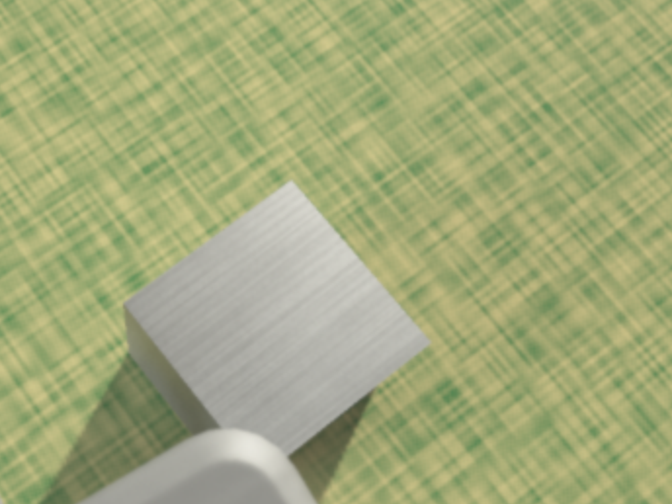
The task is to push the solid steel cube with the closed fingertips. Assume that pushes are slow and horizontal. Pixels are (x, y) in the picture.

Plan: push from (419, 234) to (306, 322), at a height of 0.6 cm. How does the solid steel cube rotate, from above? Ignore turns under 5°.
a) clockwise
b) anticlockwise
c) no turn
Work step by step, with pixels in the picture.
In the picture, it goes mostly left.
The center of mass is at (263, 348). Projected to the push's height, it's at (255, 362).
The push's line passes through the center of mass.
Pushing left, through the center of mass, slides it with almost no turn.
Answer: c
